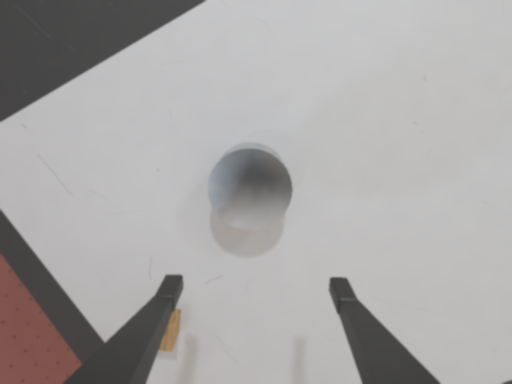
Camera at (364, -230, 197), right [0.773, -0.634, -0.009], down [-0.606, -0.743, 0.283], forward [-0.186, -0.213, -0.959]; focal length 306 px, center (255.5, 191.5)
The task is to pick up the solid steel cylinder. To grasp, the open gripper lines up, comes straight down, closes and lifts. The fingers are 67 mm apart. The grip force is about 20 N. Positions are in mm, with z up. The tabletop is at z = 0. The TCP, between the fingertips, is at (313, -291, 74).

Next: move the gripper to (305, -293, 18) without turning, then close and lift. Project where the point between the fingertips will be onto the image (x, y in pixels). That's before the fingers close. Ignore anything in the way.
(249, 242)

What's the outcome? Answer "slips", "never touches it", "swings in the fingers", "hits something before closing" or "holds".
never touches it

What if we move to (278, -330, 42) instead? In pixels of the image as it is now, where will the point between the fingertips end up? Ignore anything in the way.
(253, 327)

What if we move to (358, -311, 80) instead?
(367, 262)
